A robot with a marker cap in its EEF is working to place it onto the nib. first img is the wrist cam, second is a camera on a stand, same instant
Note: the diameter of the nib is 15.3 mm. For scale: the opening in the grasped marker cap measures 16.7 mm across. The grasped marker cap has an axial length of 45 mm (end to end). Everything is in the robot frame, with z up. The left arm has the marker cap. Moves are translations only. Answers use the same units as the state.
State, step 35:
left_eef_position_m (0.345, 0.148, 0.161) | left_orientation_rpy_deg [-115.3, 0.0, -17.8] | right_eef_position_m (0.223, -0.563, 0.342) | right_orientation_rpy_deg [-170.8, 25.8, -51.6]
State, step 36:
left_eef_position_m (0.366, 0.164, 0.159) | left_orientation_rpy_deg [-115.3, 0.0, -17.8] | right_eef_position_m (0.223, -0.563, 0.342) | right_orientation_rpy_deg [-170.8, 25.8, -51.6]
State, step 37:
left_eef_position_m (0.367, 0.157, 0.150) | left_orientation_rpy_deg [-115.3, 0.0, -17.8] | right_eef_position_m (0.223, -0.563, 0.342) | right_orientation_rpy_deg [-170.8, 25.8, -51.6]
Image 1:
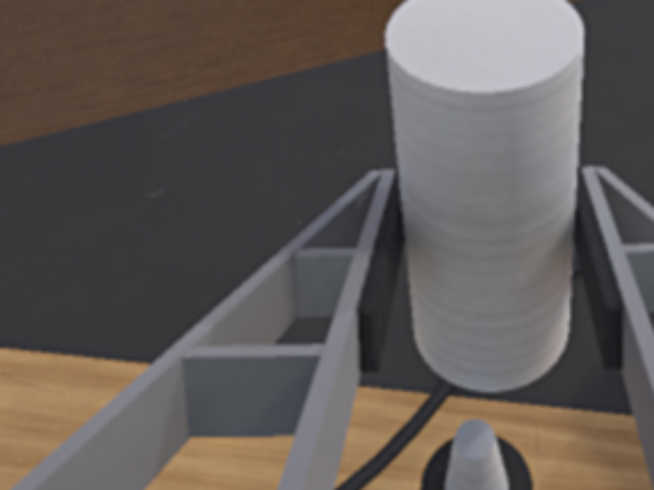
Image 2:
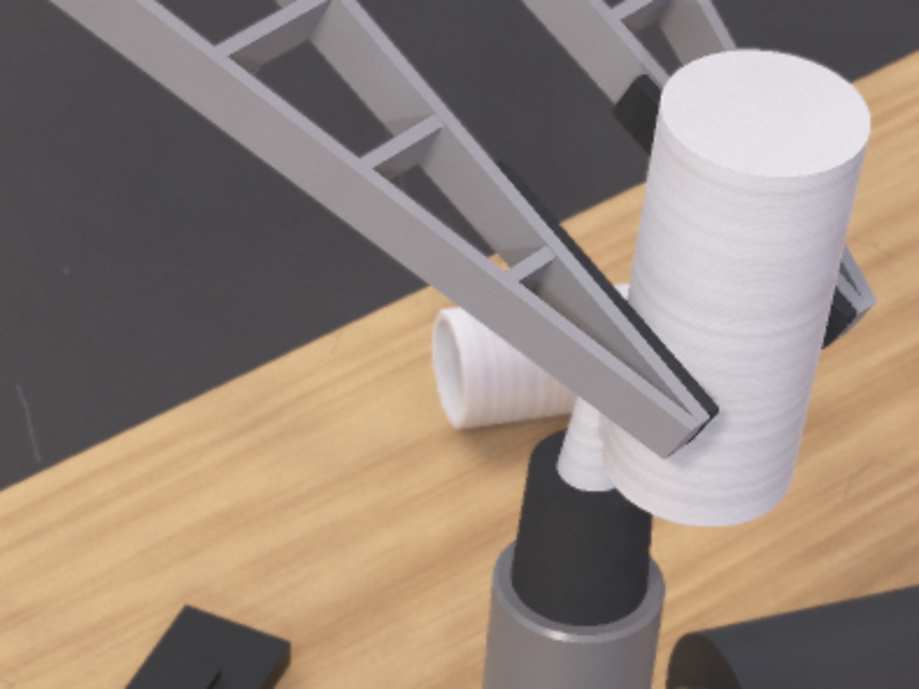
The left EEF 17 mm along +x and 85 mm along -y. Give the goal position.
(0.384, 0.072, 0.150)
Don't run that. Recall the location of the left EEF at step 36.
(0.366, 0.164, 0.159)
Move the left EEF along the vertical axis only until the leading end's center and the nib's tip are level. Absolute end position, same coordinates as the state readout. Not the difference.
(0.367, 0.157, 0.150)
